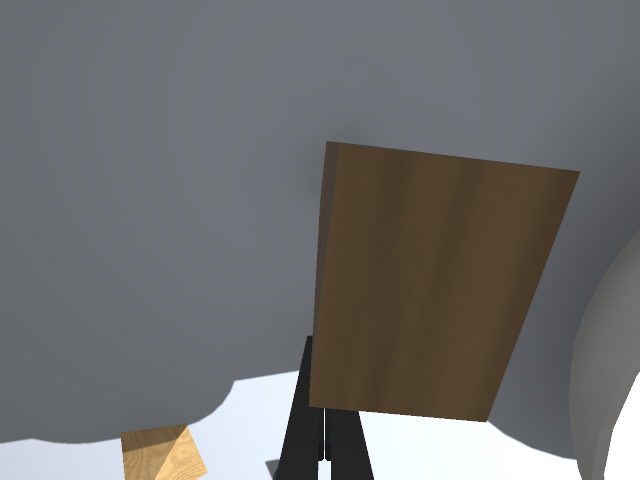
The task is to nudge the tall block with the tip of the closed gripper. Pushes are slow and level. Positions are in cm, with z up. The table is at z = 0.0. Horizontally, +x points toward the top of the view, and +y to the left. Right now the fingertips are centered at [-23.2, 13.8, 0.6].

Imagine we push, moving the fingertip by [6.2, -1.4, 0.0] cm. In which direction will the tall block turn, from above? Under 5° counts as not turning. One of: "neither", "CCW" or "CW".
CCW

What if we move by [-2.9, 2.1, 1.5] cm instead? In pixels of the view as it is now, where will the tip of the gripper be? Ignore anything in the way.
[269, 432]

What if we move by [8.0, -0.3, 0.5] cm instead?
[335, 128]
